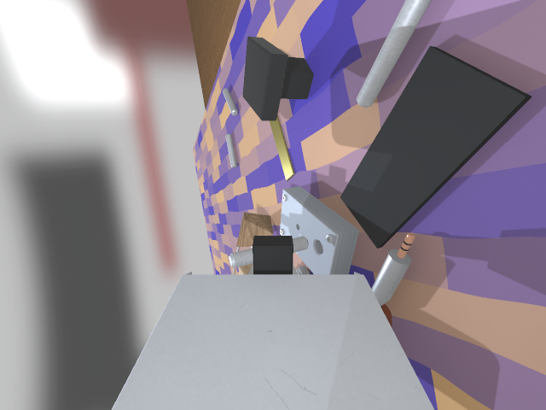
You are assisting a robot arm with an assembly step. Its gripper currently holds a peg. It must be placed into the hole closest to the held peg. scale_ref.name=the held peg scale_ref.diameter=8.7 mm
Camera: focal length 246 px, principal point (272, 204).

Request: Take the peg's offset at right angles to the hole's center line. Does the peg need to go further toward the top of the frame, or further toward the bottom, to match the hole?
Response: Further toward the bottom
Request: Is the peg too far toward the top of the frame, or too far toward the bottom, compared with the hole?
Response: Too far toward the top
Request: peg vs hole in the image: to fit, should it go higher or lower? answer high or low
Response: low
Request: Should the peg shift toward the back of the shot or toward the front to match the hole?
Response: Toward the back
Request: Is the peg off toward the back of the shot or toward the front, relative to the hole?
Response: Toward the front
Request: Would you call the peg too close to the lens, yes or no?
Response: Yes
